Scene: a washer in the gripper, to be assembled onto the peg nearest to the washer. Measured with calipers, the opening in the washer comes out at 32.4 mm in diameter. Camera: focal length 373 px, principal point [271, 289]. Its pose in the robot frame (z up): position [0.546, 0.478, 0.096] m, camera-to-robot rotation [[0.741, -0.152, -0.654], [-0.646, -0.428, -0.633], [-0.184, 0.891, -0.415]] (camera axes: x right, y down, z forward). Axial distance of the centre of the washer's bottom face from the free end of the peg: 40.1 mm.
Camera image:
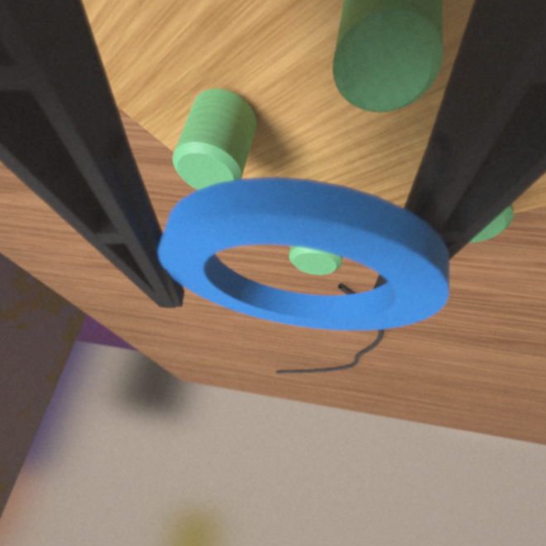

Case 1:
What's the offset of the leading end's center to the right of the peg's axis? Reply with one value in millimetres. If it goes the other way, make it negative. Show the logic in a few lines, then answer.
Leading end at [301, 261], peg at [384, 73]
Gap along the axis ≈ 40.1 mm
Pushed straight on, it lands at [328, 105]
Its miss has a component of 51.2 px left
Scale that way ≈ 4.85 px/mm
Offset = 51.2 / 4.85 = 10.6 mm
So: -10.6
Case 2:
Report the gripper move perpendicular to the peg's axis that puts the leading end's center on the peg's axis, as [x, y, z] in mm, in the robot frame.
[13.1, 0.0, 0.0]
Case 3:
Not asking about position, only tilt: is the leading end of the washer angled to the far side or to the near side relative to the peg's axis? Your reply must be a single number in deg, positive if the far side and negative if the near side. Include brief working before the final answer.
If it were straight, the washer would be seen about 60° from end-on
It's seen about 65° from end-on
Its back end leans 65 - 60 = 5° to the far side, so its leading end points to the near side
So: -5
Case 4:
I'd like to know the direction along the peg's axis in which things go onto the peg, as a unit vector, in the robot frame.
[0.00, 0.00, -1.00]
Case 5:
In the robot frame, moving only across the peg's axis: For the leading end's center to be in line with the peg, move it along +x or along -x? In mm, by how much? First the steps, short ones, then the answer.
Move right ≈ 10.5 mm, along [0.80, -0.59, 0.00]
Move to the far side ≈ -7.8 mm, along [-0.59, -0.80, 0.00]
x: 10.5 × 0.8 + -7.8 × -0.59 = 13.0 mm
So: 13.0 mm +x
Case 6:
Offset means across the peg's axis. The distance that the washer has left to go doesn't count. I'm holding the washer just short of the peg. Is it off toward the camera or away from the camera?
It's off away from the camera.
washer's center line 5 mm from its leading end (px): [297, 288]
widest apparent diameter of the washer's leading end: 283 px
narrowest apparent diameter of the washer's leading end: 125 px
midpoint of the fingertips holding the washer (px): [278, 299]
